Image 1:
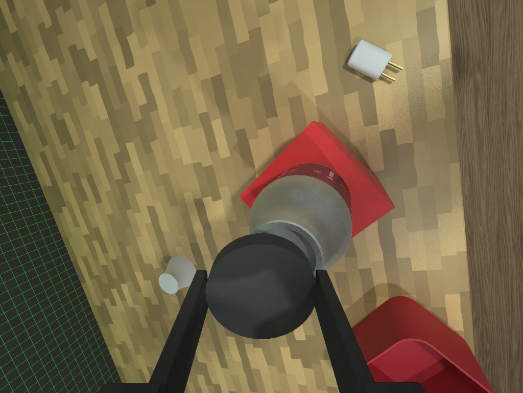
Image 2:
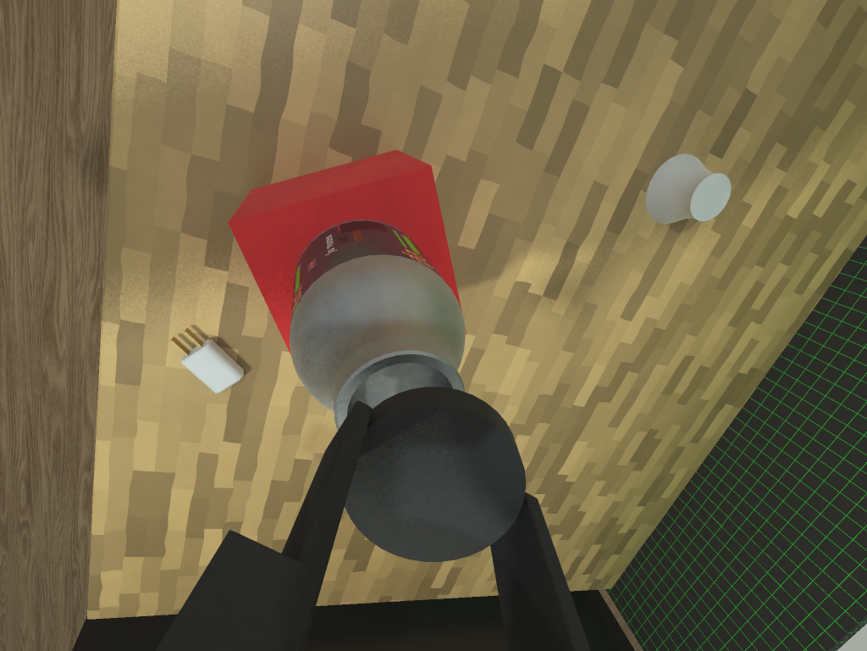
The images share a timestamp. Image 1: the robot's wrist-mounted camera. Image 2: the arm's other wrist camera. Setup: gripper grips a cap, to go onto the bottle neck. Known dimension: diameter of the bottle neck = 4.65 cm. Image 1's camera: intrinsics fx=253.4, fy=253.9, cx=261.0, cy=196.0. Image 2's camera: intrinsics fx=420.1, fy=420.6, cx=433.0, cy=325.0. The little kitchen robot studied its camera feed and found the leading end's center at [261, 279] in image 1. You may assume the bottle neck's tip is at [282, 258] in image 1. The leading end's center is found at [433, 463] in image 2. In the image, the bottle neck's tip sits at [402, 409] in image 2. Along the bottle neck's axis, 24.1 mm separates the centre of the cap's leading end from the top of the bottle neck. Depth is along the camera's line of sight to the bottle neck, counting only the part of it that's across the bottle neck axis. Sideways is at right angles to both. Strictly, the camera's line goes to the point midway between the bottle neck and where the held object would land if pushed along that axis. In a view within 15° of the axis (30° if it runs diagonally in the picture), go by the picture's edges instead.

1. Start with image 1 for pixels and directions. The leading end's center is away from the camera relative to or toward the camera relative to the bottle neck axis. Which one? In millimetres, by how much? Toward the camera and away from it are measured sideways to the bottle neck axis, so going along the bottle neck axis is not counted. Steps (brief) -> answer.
Image 1: leading end at [261, 279], bottle neck at [282, 258]
Image 2: leading end at [433, 463], bottle neck at [402, 409]
Let g be the gap along the axis, d the offset away from image 1's camera, and s the offset to the right in image 1
s ≈ -4.9 mm
In image 1 it looks 14.4 mm out along the axis: 0.53 g + 0.85 d + 0.03 s = 14.4
In image 2 it looks 18.2 mm out along the axis: 0.64 g - 0.29 d - 0.72 s = 18.2
Solving: g = 23.9 mm, d = 2.2 mm
So: 2.2 mm away
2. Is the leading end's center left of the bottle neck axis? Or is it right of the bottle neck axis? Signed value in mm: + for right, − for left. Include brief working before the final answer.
Leading end at [261, 279], bottle neck at [282, 258]
Gap along the axis ≈ 24.1 mm
Pushed straight on, it lands at [274, 256]
Its miss has a component of 8.5 px left
Scale that way ≈ 1.73 px/mm
Offset = 8.5 / 1.73 = 4.9 mm
So: -4.9
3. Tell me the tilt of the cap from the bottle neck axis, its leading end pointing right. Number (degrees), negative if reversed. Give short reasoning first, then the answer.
Leading end at [261, 279]
10 mm back along its center line: [261, 292]
If it were straight, that would be at [254, 291]
The difference has a component of 6.3 px right
At about 2.17 px/mm, that's 6.3 / 2.17 = 2.9 mm
Its back end leans asin(2.9 / 10) = 17° that way, so its leading end points left
So: -17
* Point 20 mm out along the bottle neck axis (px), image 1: [273, 277]
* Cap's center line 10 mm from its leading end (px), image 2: [433, 485]
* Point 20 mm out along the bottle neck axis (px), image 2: [415, 450]
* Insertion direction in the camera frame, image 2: [-0.26, -0.44, 0.86]
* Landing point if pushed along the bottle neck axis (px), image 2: [415, 414]
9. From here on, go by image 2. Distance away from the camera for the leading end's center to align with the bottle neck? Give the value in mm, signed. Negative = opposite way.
-3.8
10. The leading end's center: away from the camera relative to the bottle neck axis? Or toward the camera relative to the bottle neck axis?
Away
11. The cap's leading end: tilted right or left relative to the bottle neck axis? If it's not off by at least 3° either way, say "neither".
Right
